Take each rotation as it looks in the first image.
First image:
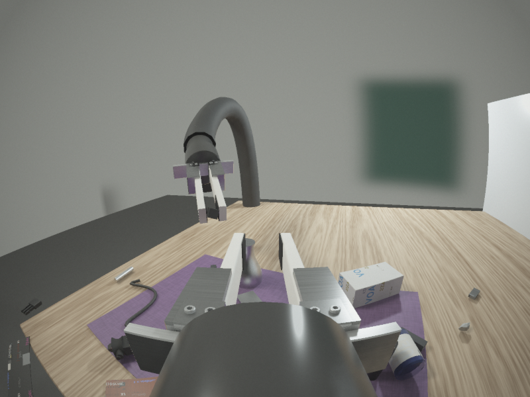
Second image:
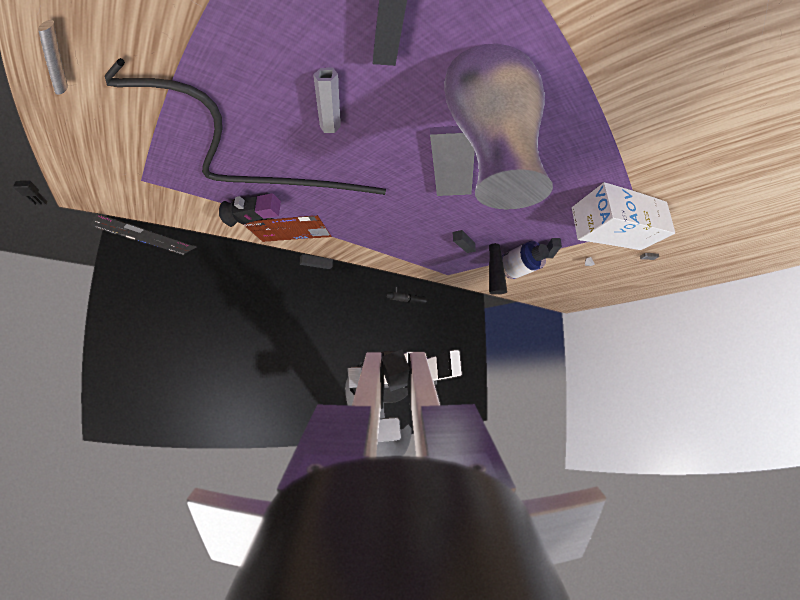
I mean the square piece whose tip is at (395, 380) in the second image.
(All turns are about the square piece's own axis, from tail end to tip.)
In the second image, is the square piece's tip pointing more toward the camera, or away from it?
Away
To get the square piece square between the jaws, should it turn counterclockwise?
Yes
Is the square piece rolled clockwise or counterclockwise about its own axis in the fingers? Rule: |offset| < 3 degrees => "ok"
Clockwise
